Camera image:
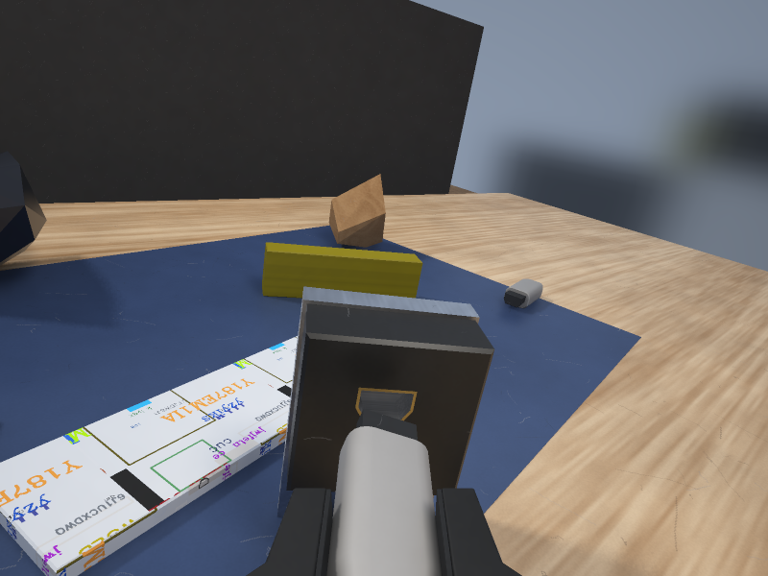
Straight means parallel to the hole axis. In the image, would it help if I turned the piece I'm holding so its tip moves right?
No

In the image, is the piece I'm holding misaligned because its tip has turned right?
Yes

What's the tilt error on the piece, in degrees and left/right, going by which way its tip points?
8° right

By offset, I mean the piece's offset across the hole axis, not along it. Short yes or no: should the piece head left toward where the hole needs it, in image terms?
No

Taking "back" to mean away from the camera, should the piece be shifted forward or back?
back

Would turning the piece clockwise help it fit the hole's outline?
No.

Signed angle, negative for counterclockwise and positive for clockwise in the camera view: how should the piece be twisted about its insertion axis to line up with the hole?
-11°
